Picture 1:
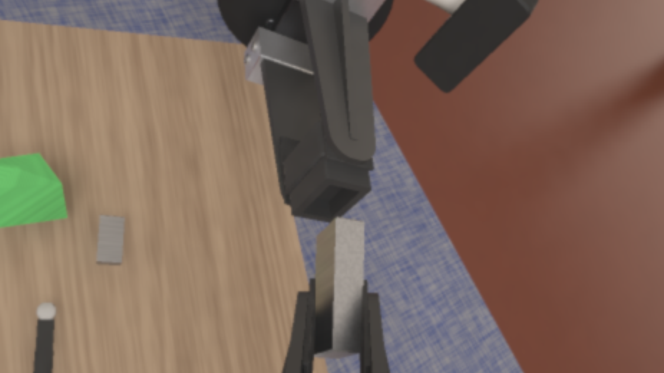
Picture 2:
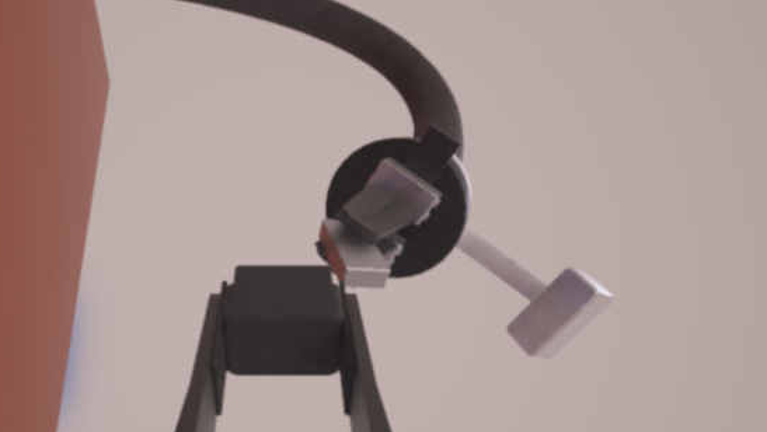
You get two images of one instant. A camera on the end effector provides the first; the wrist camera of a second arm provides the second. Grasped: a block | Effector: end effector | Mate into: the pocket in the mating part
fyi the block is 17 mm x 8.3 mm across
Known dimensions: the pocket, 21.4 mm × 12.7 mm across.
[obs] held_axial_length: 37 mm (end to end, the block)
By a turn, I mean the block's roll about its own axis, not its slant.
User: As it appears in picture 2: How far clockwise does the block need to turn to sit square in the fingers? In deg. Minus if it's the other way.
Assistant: 20
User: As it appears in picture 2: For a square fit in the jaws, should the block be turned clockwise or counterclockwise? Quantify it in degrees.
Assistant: 20° clockwise
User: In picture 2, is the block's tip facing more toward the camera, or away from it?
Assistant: toward
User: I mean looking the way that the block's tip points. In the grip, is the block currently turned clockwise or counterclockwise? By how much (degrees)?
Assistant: 20° clockwise
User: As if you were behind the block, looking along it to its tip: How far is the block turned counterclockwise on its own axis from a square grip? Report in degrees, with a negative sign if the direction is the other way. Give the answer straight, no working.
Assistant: -20
